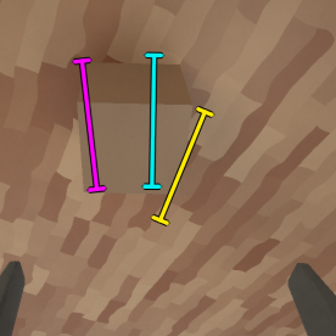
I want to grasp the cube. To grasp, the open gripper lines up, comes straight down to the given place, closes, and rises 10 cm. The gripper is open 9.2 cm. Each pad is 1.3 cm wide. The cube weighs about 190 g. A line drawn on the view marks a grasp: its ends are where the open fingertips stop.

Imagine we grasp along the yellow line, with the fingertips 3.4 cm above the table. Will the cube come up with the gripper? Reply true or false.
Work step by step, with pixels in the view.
Open fingertips: [160, 220] and [204, 111]
Way in: clear.
The fingers overlap it by 2.5 cm from their tips.
They only catch its edge, so the first finger pushes it aside.
Answer: false
